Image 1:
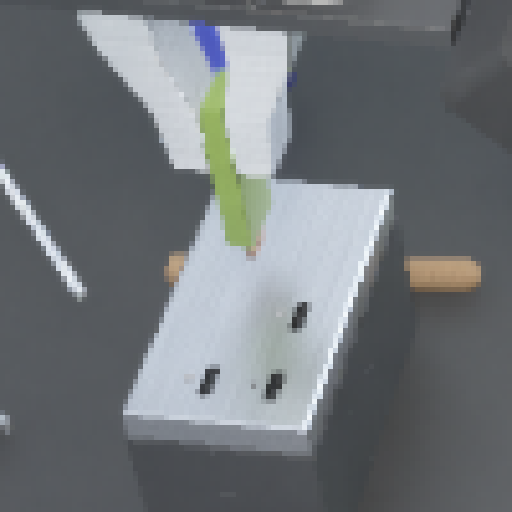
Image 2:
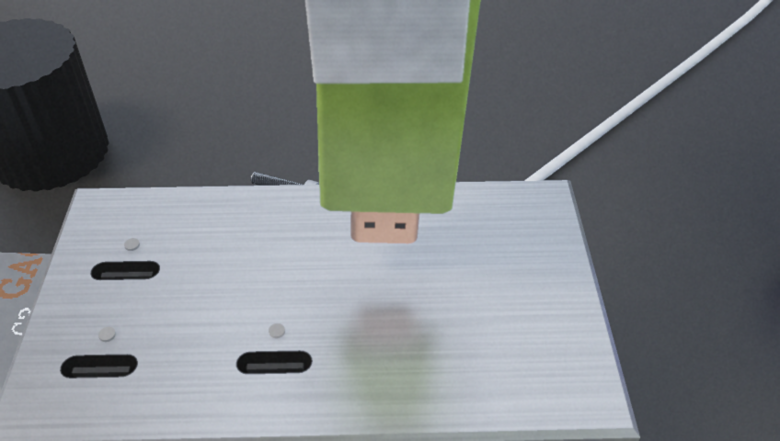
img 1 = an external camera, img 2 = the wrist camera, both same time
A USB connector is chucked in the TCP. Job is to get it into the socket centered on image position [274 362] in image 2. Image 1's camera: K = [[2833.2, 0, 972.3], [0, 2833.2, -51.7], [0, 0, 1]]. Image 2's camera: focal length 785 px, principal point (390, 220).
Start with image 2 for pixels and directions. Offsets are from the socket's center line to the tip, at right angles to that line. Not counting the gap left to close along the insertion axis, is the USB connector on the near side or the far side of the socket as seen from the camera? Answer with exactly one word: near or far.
far

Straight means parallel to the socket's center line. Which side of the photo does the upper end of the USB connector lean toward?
The right.

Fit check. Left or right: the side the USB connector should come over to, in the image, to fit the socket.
Left

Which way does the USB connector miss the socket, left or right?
right

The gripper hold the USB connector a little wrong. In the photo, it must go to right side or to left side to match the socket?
Left side
